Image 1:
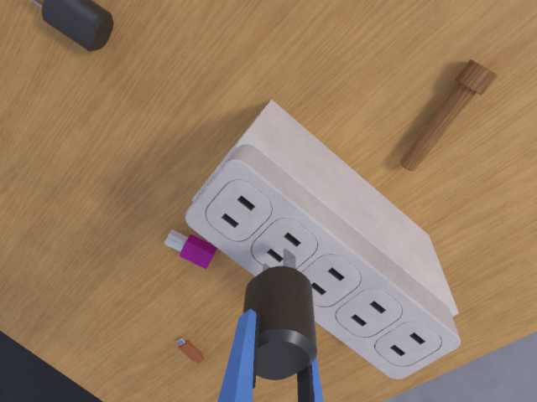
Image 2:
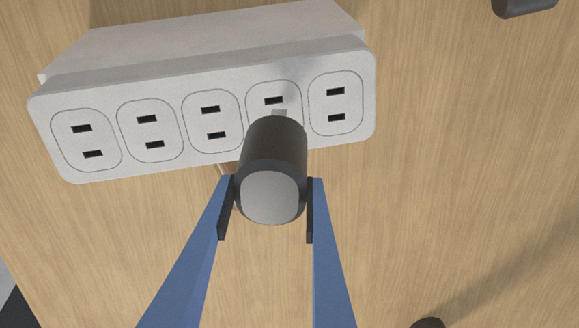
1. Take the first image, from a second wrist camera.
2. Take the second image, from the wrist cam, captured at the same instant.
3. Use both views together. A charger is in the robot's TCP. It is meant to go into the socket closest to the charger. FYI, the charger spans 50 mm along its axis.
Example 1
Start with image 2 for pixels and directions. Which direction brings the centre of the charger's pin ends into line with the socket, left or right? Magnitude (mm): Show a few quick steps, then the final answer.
Leading end at (279,124), socket at (275,113)
Gap along the axis ≈ 10.6 mm
Pushed straight in, it lands at (277,113)
Its miss has a component of 1.8 px right
Scale that way ≈ 2.25 px/mm
Offset = 1.8 / 2.25 = 0.8 mm
Final answer: left, 0.8 mm
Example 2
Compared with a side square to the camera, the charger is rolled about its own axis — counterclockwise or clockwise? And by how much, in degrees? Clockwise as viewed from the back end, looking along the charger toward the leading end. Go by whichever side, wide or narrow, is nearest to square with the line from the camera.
counterclockwise, 7°
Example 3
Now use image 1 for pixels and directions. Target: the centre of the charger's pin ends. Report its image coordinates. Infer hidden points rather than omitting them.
(279,259)
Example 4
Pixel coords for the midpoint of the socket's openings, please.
(283,247)
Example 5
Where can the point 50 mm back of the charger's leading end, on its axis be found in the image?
(277,360)
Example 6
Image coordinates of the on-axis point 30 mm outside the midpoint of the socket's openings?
(273,289)
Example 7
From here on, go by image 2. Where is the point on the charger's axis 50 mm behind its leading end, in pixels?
(269,198)
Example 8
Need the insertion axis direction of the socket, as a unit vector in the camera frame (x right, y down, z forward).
[-0.12, -0.53, 0.84]
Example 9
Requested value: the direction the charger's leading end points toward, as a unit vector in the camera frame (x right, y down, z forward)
[0.04, -0.55, 0.83]
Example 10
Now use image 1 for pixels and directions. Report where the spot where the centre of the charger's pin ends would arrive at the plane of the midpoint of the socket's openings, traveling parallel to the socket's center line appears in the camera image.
(282,246)
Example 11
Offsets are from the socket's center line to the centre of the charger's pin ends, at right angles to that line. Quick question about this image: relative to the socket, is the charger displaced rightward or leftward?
It's displaced leftward.
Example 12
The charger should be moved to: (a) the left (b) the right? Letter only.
b
